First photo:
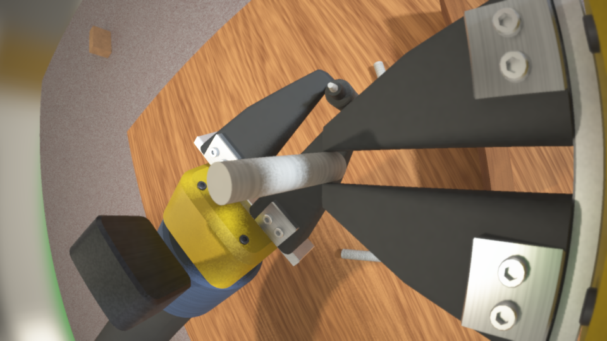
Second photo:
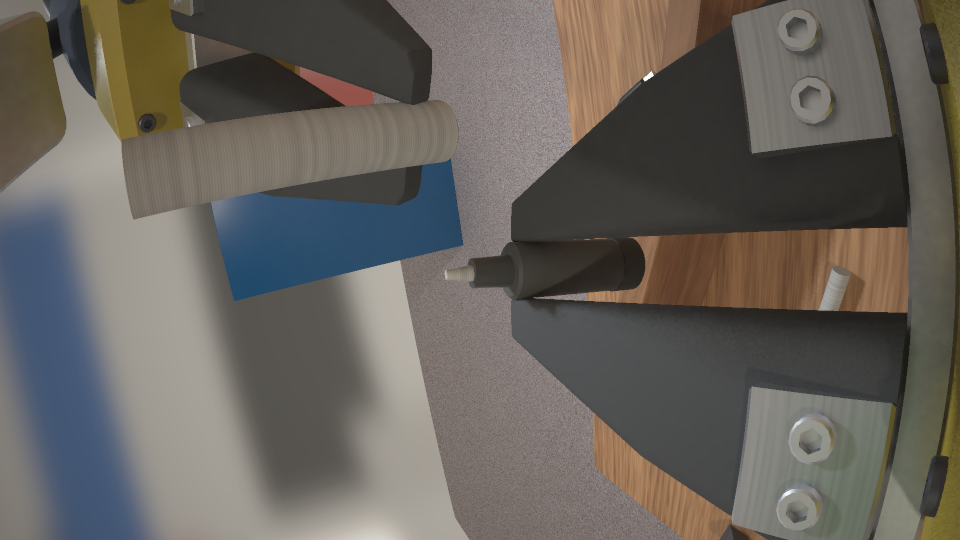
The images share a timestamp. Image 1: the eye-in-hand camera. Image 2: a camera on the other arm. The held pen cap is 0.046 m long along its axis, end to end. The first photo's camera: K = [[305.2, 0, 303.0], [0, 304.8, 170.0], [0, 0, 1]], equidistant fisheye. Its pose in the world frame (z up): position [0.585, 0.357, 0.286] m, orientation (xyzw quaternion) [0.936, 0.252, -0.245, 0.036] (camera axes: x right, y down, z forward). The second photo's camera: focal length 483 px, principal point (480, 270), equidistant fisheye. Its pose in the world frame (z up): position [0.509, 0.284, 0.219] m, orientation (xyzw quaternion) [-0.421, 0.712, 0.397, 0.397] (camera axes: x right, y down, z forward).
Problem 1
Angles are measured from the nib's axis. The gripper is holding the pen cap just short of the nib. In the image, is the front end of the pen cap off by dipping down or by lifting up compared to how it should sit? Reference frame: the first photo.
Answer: up
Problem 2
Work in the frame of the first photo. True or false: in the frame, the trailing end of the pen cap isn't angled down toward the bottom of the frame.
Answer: False
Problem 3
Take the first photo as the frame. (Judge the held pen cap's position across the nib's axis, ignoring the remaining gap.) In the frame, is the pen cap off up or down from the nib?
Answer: down
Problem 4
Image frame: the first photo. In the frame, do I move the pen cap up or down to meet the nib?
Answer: up
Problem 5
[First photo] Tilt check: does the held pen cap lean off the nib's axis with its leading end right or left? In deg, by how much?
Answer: Right, 20.0°
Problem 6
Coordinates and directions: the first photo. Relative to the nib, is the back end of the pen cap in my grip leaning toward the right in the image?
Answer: No
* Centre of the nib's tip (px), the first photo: (330, 85)
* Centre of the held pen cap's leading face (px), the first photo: (334, 165)
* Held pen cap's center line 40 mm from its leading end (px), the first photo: (239, 180)
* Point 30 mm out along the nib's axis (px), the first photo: (301, 60)
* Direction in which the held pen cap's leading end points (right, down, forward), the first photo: [0.63, -0.10, 0.77]
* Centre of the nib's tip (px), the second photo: (446, 274)
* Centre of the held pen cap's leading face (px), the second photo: (441, 131)
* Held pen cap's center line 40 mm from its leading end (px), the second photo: (173, 169)
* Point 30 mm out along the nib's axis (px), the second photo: (285, 284)
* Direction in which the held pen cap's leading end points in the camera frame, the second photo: [0.78, -0.24, 0.58]
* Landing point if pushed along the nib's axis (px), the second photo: (467, 131)
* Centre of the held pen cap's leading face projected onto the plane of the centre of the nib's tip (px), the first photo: (337, 165)
